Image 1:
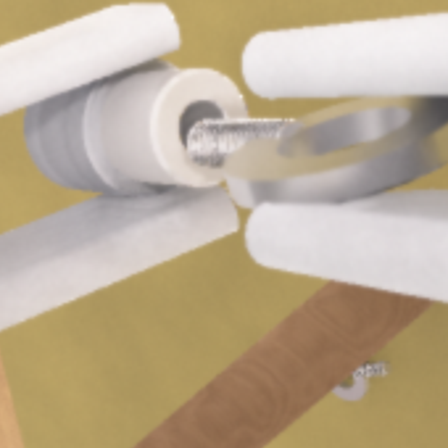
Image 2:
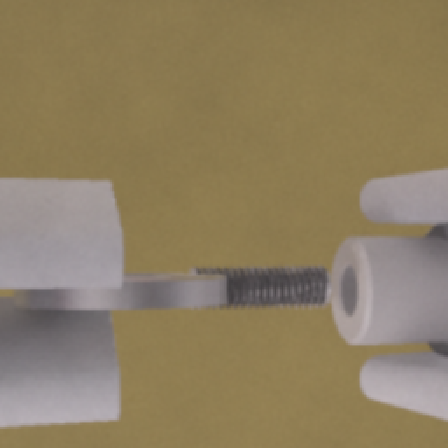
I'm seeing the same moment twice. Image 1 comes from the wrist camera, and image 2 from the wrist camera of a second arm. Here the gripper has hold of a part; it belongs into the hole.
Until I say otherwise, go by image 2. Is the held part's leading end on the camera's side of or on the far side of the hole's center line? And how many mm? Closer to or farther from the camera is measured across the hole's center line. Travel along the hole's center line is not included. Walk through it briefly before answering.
Image 2: leading end at [325, 286], hole at [347, 290]
Image 1: leading end at [205, 143], hole at [204, 127]
Let g be the gap along the axis, d the offset away from image 2's camera, and s the offset downward in image 2
s ≈ -0.4 mm
In image 2 it looks 2.1 mm out along the axis: 0.94 g + 0.35 d = 2.1
In image 1 it looks 0.1 mm out along the axis: 0.54 g + 0.76 d - 0.35 s = 0.1
Solving: g = 3.1 mm, d = -2.2 mm
Final answer: 2.2 mm to the camera's side

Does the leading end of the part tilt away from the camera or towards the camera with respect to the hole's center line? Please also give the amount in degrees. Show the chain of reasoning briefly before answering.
If it were straight, the part would be seen about 71° from end-on
It's seen about 72° from end-on
Its rear end leans 72 - 71 = 1° away from the camera, so its leading end points towards the camera
Final answer: 1° towards
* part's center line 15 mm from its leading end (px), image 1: [318, 146]
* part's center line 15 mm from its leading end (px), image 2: [161, 288]
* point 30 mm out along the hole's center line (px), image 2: [17, 295]
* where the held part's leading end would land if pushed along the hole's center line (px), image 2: [356, 286]
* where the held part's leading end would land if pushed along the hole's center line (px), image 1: [185, 142]
